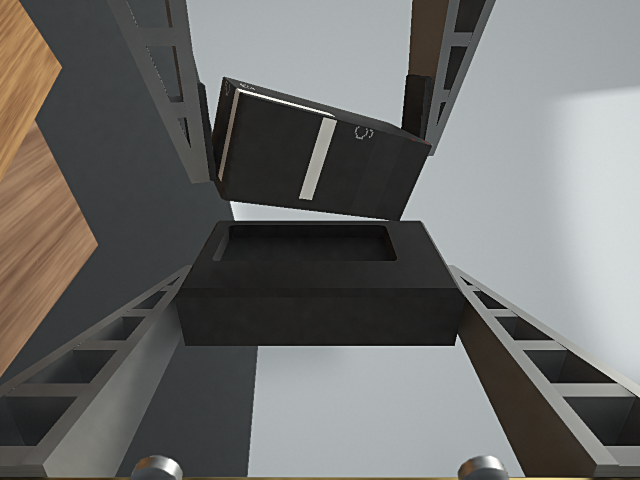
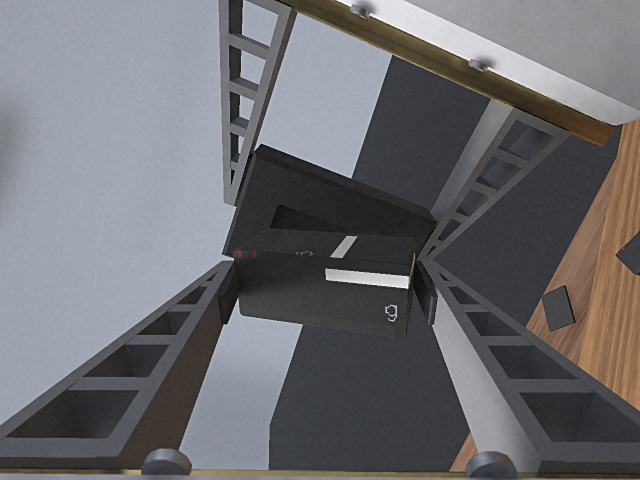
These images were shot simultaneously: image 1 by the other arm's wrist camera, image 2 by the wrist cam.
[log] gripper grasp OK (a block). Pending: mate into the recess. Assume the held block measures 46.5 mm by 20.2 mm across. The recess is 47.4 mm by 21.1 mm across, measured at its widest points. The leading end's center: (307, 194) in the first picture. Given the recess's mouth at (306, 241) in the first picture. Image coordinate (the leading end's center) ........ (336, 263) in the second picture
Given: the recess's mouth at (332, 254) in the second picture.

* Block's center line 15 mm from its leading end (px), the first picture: (325, 135)
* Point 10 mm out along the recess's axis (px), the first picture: (305, 208)
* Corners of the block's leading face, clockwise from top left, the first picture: (205, 164), (363, 190), (401, 222), (221, 200)
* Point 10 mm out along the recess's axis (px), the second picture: (333, 267)
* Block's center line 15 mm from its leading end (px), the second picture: (322, 283)
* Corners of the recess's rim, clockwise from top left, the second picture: (278, 203), (407, 251), (381, 299), (259, 256)
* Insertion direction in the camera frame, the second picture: [0.01, -0.39, 0.92]
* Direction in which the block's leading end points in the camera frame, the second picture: [0.30, -0.31, 0.90]
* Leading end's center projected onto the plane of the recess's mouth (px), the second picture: (335, 243)
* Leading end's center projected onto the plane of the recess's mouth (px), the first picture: (308, 248)
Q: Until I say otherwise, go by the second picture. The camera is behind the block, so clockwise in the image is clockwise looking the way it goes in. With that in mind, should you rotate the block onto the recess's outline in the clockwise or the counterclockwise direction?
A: Rotate it in the clockwise direction.
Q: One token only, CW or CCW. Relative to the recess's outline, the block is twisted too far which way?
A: CCW
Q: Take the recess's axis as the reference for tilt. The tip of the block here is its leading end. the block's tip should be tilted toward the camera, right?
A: yes
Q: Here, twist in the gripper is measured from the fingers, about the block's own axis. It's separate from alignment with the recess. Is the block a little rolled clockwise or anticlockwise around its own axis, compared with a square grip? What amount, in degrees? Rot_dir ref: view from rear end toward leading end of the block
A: Anticlockwise, 1°
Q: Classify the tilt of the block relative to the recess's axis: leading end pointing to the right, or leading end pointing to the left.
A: Right
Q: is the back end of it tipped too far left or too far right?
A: left
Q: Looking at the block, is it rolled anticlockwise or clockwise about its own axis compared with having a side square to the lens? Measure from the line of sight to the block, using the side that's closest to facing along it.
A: Anticlockwise
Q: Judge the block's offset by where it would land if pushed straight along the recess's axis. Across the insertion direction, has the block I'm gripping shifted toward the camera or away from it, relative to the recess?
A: It has shifted toward the camera.
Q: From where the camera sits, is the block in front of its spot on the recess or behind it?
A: in front
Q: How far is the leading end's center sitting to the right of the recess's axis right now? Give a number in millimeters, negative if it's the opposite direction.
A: 1.2
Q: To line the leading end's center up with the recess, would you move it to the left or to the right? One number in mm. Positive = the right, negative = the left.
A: -1.2
